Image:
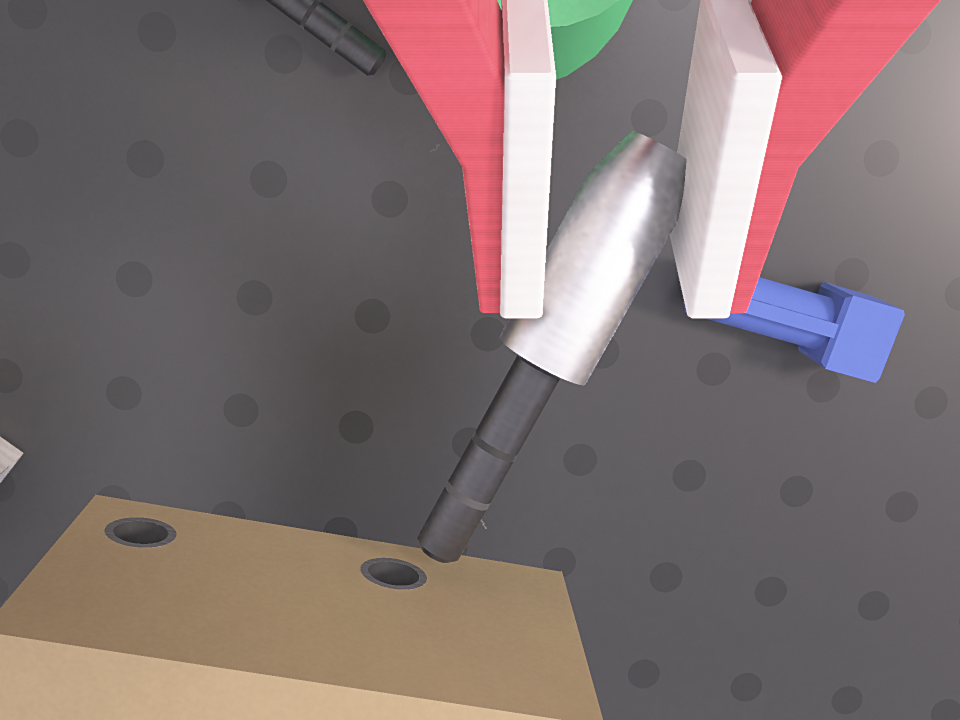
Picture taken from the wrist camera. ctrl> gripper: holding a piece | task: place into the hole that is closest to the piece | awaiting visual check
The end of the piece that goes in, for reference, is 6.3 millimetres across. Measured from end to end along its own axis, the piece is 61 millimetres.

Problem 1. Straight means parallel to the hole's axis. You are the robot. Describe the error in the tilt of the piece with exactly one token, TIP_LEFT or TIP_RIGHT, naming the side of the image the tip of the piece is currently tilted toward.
TIP_LEFT
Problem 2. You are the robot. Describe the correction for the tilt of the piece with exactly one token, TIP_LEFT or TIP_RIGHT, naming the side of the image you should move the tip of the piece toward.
TIP_RIGHT
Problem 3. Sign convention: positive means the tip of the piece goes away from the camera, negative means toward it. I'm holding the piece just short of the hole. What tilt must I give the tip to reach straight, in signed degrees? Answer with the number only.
3
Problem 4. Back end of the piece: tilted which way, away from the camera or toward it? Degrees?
Away from the camera, 3°
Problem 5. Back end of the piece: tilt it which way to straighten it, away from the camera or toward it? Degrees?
Toward the camera, 3°
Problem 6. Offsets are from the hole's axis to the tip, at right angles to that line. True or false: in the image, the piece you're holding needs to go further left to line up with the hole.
True
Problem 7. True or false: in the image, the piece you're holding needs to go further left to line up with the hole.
True
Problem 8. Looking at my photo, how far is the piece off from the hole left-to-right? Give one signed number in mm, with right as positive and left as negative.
+4.9 mm
